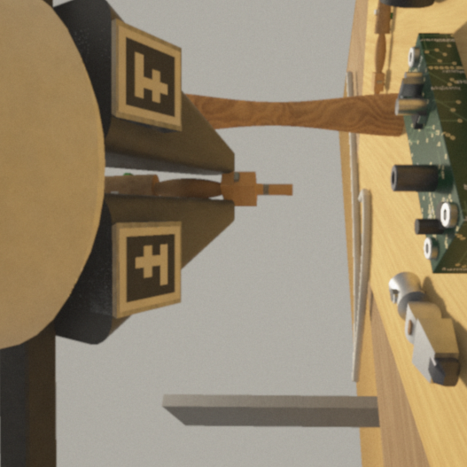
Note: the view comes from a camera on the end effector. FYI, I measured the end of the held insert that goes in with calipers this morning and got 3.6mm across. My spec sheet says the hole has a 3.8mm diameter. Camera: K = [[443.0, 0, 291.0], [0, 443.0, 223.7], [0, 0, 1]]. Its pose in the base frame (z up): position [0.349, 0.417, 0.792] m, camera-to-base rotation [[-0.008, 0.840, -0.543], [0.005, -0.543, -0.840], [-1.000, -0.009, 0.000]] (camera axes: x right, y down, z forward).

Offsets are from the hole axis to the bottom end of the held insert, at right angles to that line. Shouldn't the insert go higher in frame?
Yes

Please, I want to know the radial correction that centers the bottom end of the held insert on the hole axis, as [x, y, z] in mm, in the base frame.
[-1.5, 4.3, 0.0]

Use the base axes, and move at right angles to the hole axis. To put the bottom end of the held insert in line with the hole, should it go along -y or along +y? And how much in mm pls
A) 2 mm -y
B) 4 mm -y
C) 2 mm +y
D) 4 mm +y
D

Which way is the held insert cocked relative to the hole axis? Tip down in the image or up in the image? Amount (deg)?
0°

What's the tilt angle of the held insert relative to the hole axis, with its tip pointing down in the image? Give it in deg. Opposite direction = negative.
0

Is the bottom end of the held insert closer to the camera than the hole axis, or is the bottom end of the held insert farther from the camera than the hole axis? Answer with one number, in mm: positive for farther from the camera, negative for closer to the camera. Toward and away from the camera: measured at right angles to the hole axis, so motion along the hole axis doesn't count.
2

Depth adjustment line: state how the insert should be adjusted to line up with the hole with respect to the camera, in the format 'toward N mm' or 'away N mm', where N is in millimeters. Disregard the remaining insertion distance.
toward 2 mm

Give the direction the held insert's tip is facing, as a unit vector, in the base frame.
[0.00, 0.00, -1.00]
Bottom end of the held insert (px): [292, 189]
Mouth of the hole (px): [393, 178]
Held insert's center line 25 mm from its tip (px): [210, 189]
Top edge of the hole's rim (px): [393, 171]
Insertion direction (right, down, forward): [1.00, 0.01, 0.00]
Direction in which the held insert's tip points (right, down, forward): [1.00, 0.01, 0.00]

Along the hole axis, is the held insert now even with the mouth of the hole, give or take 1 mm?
No
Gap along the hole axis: 30 mm
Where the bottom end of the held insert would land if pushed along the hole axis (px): [391, 190]
